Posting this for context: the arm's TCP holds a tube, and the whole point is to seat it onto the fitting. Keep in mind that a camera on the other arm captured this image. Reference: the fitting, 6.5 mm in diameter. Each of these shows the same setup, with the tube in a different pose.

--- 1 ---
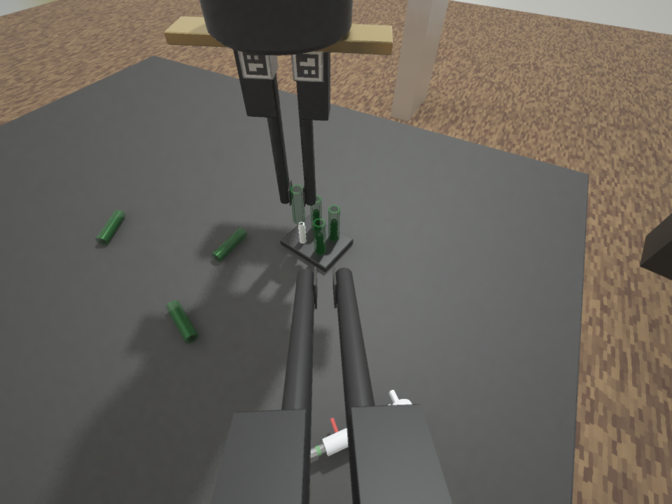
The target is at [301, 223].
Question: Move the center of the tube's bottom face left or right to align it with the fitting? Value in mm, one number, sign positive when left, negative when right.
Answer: -1.6
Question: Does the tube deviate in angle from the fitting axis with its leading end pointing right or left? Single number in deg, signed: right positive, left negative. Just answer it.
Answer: -1.1
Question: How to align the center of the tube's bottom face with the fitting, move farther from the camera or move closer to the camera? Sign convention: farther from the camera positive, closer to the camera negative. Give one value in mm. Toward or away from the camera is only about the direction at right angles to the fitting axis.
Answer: 1.4
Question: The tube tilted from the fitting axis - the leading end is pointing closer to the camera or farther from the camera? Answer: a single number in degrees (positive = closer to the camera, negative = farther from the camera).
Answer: -4.9
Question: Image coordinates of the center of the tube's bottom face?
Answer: [299, 220]
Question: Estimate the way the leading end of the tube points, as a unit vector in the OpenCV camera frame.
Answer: [-0.05, 0.56, 0.83]

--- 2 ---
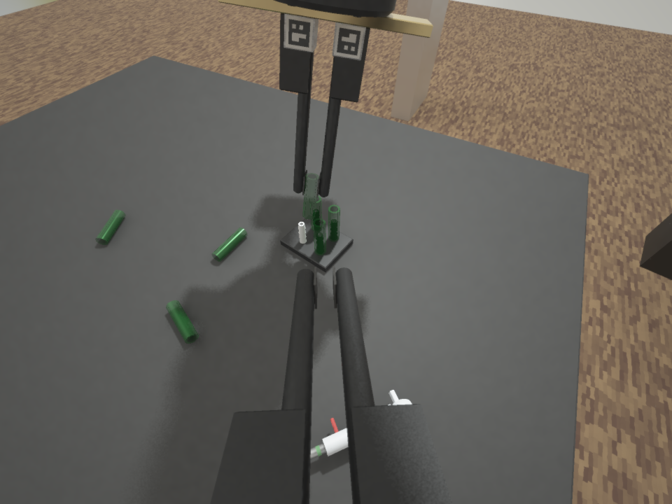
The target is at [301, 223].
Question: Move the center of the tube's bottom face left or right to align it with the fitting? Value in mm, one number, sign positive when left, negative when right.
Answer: 6.8
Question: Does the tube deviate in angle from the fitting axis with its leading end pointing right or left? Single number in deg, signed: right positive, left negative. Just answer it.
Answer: -7.6
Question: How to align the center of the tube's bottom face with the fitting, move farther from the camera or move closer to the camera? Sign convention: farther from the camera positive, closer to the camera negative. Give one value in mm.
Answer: 5.0
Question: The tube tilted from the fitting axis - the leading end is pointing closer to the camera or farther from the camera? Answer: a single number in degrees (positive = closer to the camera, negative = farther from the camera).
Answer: 8.5
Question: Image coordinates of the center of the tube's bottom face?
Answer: [308, 216]
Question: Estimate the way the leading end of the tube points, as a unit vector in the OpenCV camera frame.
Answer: [-0.13, 0.74, 0.66]

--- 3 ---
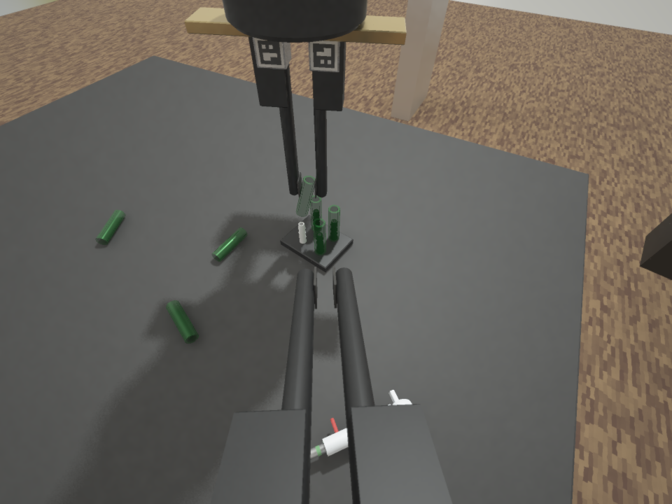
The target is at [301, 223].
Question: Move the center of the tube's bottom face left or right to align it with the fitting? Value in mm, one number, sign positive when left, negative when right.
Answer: 1.2
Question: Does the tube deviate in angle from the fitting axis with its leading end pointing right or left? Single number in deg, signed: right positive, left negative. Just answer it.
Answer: -13.2
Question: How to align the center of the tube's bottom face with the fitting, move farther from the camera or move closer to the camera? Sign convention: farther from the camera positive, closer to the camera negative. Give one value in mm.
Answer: -5.0
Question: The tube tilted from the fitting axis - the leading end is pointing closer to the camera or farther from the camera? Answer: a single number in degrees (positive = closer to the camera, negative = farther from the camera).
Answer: -2.3
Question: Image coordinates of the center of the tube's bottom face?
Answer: [301, 212]
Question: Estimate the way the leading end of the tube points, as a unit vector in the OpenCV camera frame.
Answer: [-0.25, 0.60, 0.76]

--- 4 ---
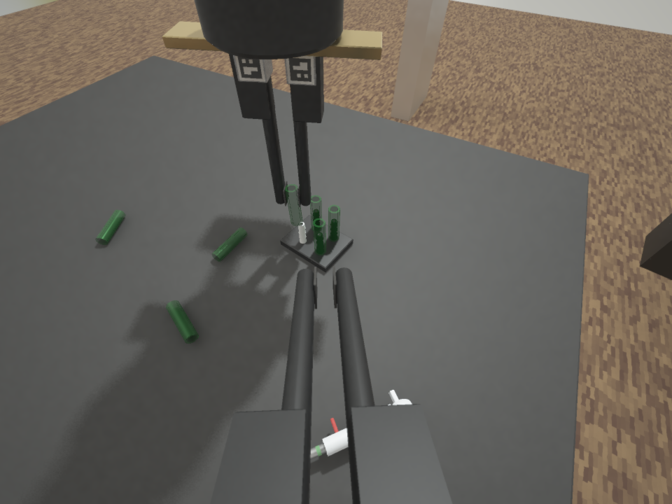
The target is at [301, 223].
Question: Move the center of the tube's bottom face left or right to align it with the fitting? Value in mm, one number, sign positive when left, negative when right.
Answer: -3.7
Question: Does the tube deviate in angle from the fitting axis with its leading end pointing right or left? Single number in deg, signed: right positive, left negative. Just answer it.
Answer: 2.2
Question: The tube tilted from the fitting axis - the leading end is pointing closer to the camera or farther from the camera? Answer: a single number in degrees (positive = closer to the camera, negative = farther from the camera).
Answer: 2.5
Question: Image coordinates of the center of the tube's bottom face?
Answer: [297, 222]
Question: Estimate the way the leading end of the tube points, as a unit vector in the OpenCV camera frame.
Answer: [0.03, 0.66, 0.75]

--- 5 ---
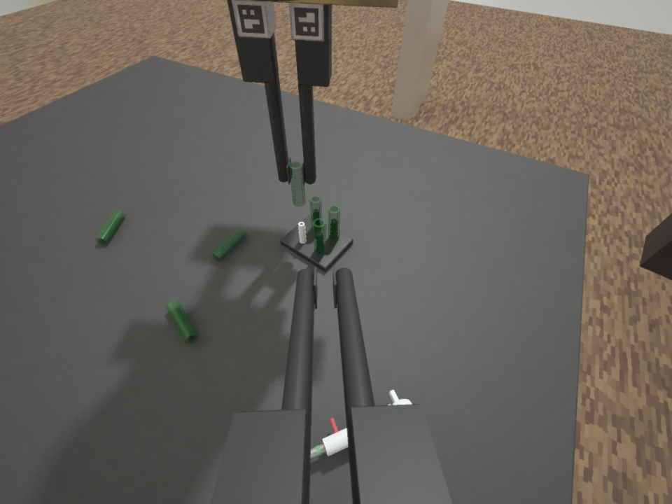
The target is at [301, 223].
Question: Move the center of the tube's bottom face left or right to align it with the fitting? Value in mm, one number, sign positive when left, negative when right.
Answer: 0.0
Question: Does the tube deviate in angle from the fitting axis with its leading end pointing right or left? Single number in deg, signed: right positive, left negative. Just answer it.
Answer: 0.0
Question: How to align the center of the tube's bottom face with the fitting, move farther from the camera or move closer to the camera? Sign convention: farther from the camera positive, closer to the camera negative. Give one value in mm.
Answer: 0.0
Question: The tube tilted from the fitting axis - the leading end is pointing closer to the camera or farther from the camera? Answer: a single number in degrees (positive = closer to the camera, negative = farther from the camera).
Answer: 0.0
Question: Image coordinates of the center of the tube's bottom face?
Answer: [299, 202]
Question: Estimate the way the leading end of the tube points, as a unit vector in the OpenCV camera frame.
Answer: [-0.01, 0.63, 0.78]

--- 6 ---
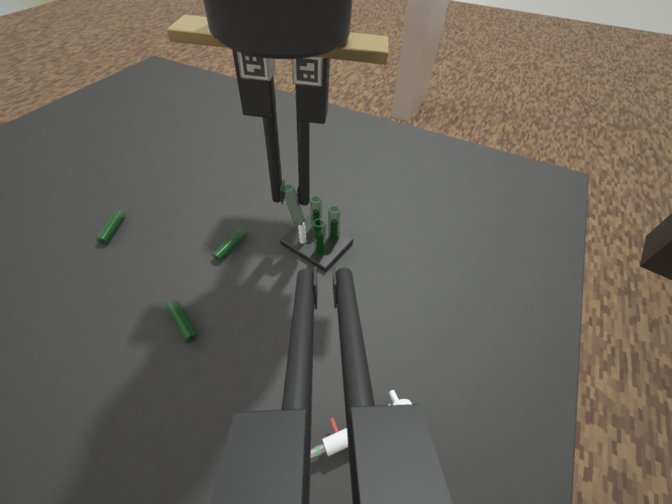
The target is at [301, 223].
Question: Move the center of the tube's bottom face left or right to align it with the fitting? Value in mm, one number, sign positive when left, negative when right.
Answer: -1.7
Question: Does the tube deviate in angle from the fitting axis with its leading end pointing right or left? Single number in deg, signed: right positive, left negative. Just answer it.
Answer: 9.8
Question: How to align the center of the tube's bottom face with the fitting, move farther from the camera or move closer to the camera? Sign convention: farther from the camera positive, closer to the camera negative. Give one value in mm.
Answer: -0.6
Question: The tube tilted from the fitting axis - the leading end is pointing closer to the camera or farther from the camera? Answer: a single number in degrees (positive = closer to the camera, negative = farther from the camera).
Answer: 2.5
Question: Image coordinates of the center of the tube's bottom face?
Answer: [299, 221]
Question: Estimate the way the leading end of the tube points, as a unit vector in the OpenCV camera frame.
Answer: [0.16, 0.63, 0.76]

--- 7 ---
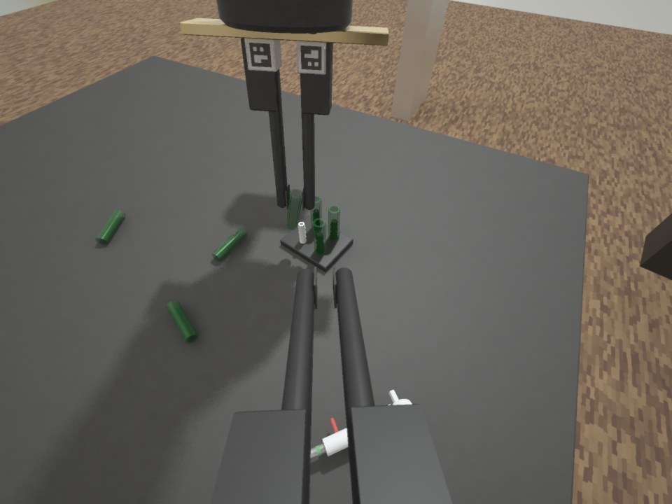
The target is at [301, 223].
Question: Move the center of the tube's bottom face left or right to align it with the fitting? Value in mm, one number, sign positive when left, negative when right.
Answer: -8.1
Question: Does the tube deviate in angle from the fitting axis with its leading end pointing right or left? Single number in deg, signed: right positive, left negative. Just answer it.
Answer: -9.8
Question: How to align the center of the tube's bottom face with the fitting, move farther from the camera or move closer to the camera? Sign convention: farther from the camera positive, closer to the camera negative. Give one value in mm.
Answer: 4.6
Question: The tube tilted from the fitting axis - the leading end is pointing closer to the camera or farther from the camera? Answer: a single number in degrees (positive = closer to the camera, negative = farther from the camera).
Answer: -2.9
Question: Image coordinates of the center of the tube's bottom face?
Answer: [292, 225]
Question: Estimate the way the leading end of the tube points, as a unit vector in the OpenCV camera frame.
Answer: [-0.19, 0.60, 0.78]
